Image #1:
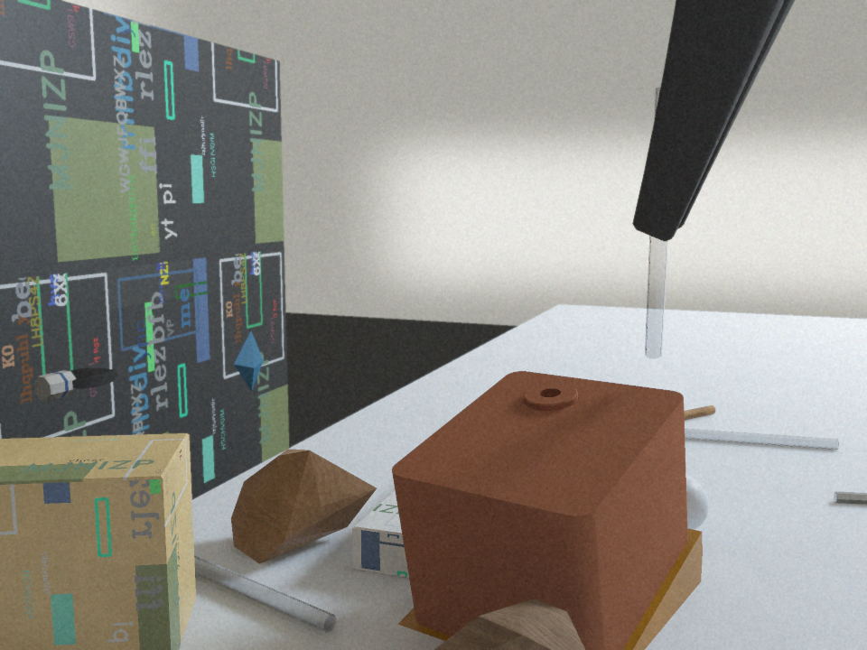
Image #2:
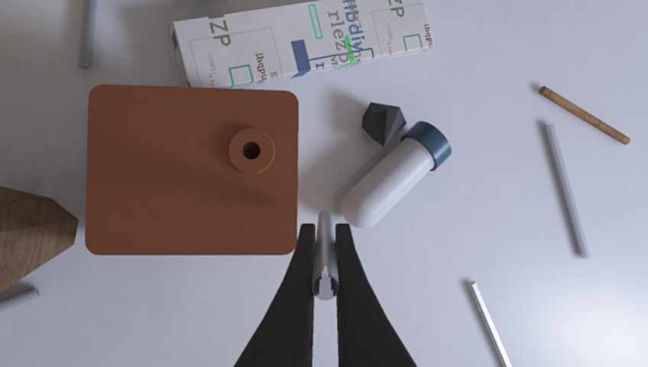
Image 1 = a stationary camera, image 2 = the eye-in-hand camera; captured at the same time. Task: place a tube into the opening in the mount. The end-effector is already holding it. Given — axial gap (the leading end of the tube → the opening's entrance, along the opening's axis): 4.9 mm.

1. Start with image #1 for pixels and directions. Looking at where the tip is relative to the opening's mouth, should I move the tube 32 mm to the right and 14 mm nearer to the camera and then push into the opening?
Not yet. That move goes the wrong way. Tilt the tube's rear end 4° to the left and 9° further from the camera, pivoting on its tip. Shift the tube 32 mm to the left and 14 mm nearer to the camera. Then guide it straight in.
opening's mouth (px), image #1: (550, 392)
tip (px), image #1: (653, 354)
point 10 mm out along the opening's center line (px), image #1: (547, 362)
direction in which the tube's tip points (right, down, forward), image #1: [0.08, 0.87, 0.48]
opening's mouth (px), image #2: (251, 150)
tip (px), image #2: (325, 217)
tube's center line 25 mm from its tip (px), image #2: (325, 231)
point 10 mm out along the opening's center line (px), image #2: (250, 148)
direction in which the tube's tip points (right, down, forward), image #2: [0.00, -0.09, 1.00]
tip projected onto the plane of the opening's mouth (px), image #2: (323, 217)
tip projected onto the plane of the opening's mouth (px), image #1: (654, 369)
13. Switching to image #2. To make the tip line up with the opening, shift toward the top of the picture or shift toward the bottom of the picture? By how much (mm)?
23 mm up
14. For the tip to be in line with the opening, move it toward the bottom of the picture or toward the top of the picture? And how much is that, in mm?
23 mm up
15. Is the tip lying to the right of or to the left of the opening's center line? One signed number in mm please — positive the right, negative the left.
25
